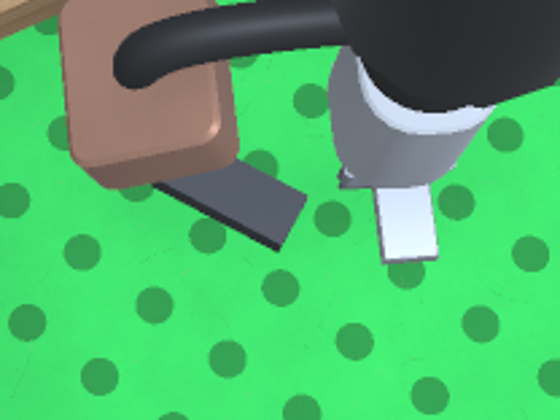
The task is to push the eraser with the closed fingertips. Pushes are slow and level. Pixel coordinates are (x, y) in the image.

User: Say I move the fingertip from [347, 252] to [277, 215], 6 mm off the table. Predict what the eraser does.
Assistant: It slides along with almost no turn.
